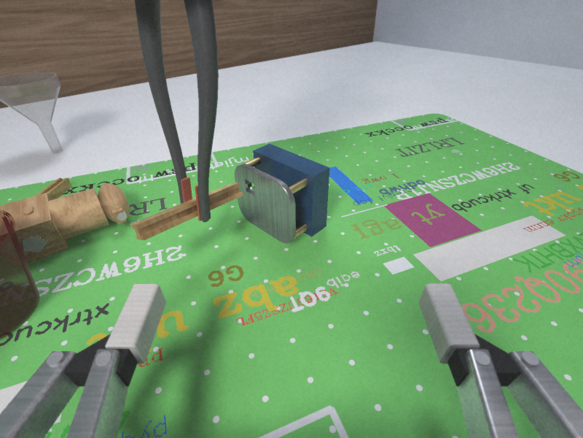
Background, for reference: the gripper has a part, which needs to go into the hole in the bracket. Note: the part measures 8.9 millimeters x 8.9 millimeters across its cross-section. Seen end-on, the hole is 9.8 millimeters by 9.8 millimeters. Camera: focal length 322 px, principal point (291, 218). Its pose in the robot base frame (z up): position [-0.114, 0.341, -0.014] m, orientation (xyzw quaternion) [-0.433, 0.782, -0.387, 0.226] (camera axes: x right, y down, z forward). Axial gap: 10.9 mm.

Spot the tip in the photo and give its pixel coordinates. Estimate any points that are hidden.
(237, 189)
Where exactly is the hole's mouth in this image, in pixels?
(250, 187)
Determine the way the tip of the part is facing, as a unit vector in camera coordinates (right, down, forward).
[0.62, -0.38, 0.69]
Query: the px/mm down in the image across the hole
1.4
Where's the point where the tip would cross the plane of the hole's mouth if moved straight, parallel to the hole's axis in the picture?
(249, 183)
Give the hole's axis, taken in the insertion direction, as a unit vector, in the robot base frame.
[0.25, -0.97, 0.00]
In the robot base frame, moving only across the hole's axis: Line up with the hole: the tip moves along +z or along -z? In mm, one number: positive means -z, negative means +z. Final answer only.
3.6
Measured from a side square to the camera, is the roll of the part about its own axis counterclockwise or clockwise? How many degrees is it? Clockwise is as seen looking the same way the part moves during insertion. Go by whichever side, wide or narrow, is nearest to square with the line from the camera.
Hard to tell from this view: somewhere between 21 degrees clockwise and 15 degrees counterclockwise. A closer look or another angle would help.
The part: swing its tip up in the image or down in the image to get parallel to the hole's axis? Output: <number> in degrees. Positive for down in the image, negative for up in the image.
-2
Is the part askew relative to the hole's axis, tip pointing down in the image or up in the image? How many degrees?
2 degrees down
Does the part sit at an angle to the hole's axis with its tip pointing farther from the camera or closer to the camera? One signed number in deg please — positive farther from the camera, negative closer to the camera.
8
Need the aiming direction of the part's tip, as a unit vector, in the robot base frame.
[0.34, -0.93, -0.12]
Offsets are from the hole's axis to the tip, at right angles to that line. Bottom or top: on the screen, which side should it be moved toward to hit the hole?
bottom
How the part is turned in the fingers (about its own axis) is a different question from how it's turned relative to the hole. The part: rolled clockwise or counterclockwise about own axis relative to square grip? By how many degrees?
Can't tell exactly from this view: probably between 16 degrees counterclockwise and 52 degrees counterclockwise. I'd look again from closer, or from another side.
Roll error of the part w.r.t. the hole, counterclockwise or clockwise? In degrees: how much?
Hard to tell from this view: probably between 14 degrees counterclockwise and 49 degrees counterclockwise. A closer look or another angle would help.
